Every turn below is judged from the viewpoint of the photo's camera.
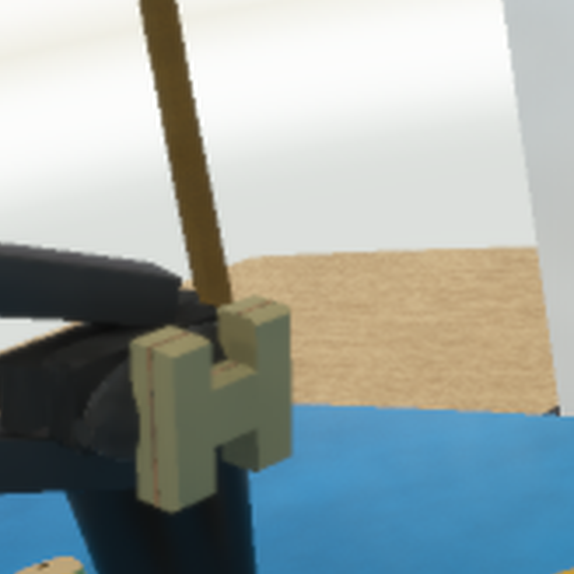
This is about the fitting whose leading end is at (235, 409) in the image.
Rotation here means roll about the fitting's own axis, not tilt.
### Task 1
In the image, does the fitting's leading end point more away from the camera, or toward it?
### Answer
toward
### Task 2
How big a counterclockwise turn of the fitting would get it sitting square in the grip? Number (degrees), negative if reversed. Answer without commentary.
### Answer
-16
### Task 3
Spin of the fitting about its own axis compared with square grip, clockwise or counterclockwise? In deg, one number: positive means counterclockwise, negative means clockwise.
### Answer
16
